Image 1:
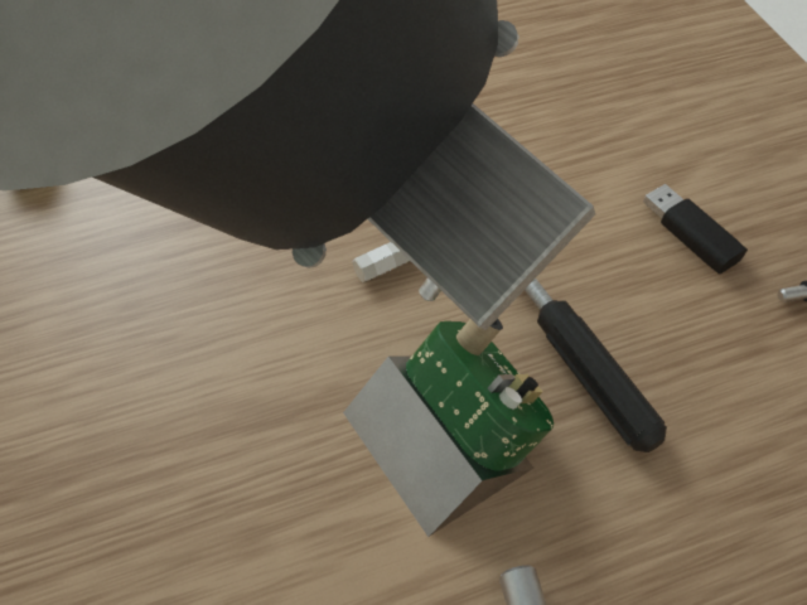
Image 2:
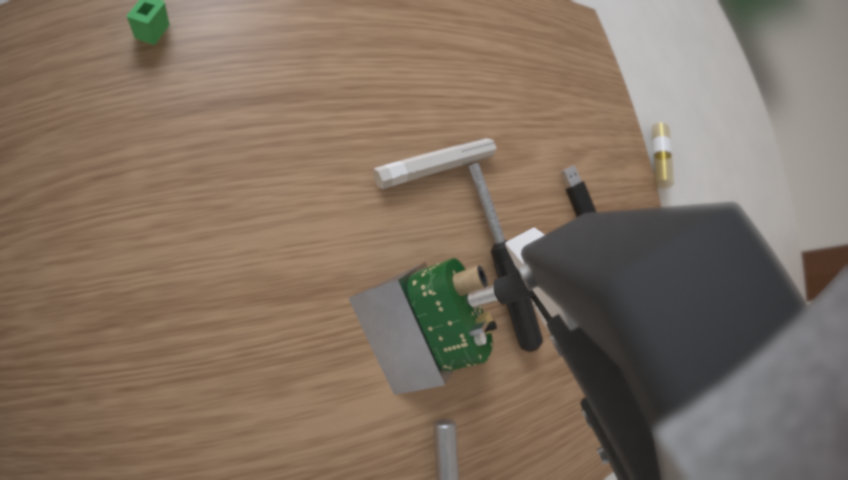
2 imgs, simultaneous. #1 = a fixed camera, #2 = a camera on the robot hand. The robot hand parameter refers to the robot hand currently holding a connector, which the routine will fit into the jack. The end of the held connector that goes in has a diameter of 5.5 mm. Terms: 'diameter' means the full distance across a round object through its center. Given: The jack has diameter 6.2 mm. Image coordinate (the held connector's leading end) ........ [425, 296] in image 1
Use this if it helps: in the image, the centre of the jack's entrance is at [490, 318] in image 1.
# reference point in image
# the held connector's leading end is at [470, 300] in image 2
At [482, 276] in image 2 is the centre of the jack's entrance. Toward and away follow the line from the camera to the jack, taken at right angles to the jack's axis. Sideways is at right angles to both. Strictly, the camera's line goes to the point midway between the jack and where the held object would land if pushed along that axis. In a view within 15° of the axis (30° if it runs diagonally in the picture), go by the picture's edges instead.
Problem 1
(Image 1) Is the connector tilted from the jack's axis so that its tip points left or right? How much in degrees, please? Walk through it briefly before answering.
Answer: Tip at [425, 296]
10 mm back along its center line: [443, 271]
If it were straight, that would be at [445, 271]
The difference has a component of 1.4 px left
At about 3.51 px/mm, that's 1.4 / 3.51 = 0.4 mm
Its back end leans asin(0.4 / 10) = 2° that way, so its tip points right
Answer: 2° right
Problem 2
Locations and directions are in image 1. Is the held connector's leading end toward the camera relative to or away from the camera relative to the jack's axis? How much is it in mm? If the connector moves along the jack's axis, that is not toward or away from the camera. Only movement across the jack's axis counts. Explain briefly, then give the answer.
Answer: Image 1: tip at [425, 296], jack at [490, 318]
Image 2: tip at [470, 300], jack at [482, 276]
Let g be the gap along the axis, d the offset away from image 1's camera, and s the offset to the right in image 1
s ≈ -19.9 mm
In image 1 it looks -7.0 mm out along the axis: 0.93 g + 0.36 d + 0.01 s = -7.0
In image 2 it looks 6.2 mm across the axis (down is positive): -0.61 d + 0.79 s = 6.2
Solving: g = 6.6 mm, d = -35.9 mm
Answer: 35.9 mm toward
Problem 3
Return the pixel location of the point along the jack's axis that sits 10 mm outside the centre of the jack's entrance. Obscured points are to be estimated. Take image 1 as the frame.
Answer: [508, 297]
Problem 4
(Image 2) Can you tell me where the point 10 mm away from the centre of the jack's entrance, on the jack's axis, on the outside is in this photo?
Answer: [503, 269]
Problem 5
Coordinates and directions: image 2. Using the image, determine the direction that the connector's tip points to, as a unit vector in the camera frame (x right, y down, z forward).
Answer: [-0.80, 0.32, 0.50]
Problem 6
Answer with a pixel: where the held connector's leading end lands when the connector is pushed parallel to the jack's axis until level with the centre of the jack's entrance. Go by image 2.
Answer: [453, 305]
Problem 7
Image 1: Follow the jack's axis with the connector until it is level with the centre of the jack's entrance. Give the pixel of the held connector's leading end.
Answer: [412, 312]
